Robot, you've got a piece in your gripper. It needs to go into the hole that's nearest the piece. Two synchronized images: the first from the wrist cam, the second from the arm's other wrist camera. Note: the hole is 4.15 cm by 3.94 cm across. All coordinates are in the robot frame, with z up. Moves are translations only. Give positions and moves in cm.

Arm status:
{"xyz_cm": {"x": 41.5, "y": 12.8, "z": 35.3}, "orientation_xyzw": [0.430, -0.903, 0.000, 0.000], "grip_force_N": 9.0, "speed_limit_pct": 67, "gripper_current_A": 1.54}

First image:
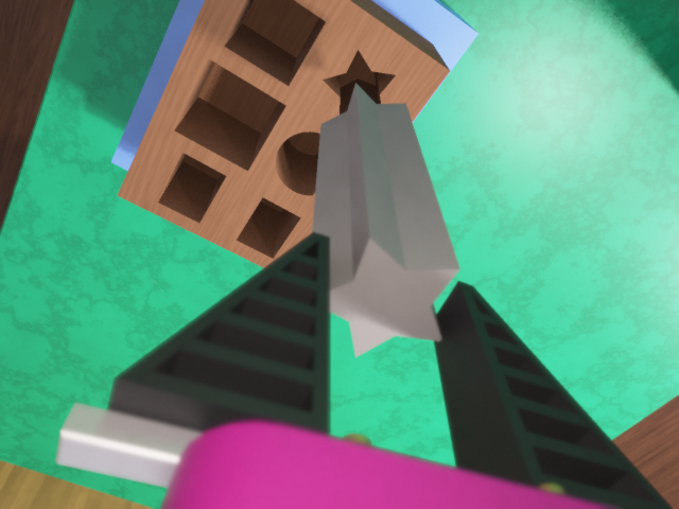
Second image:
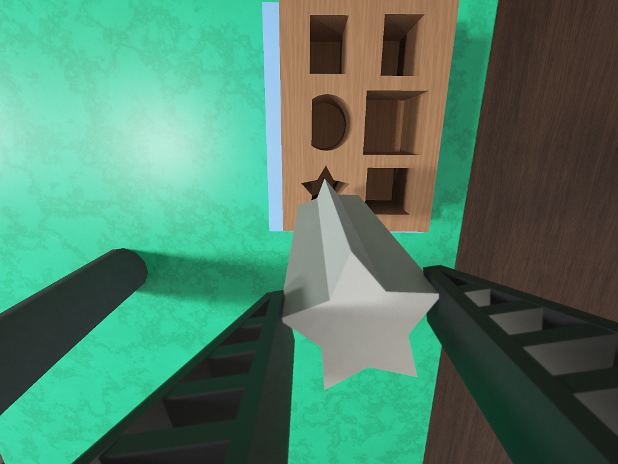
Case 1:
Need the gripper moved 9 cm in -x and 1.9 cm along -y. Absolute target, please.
{"x": 32.5, "y": 10.9, "z": 35.3}
